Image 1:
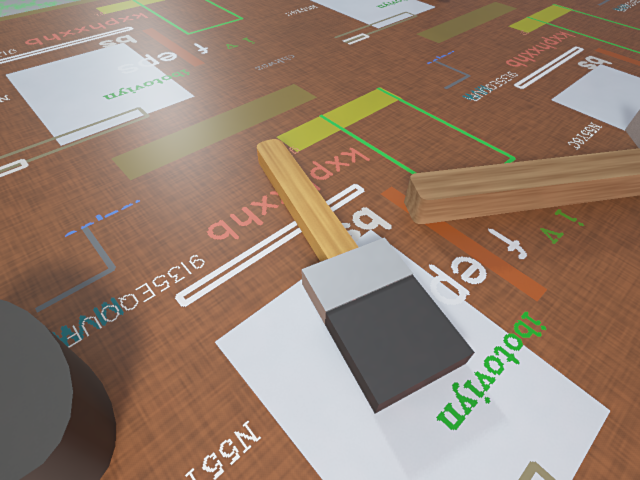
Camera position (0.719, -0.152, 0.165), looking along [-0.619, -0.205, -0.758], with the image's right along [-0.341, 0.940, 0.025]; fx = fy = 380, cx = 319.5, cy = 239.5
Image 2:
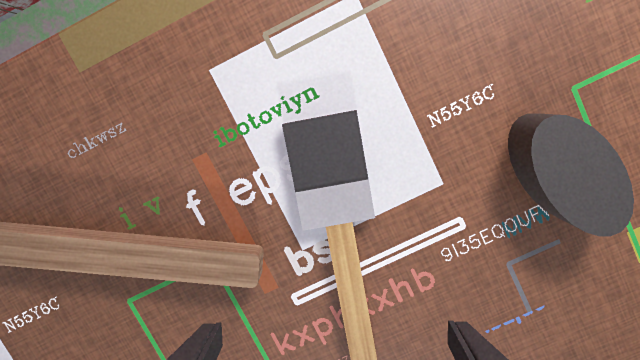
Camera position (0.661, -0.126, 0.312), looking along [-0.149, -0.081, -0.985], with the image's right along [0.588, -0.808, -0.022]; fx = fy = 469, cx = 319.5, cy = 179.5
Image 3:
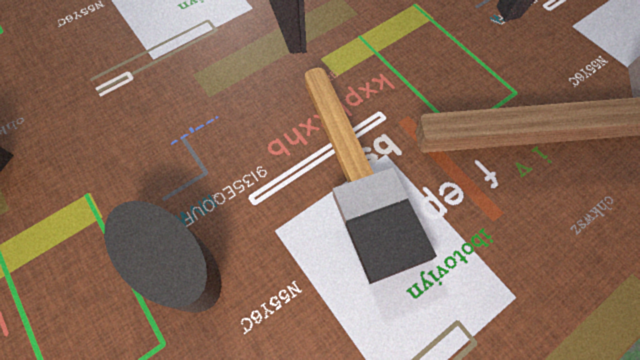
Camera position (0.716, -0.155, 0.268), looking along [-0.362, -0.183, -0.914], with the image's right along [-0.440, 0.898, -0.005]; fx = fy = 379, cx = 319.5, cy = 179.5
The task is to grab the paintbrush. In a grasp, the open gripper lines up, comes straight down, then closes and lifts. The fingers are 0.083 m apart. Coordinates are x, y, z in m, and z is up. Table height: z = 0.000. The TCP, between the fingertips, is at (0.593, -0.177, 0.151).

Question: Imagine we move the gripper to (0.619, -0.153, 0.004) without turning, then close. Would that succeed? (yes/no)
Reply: yes

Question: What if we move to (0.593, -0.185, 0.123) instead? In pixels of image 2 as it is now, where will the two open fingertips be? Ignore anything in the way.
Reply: (251, 311) and (445, 310)
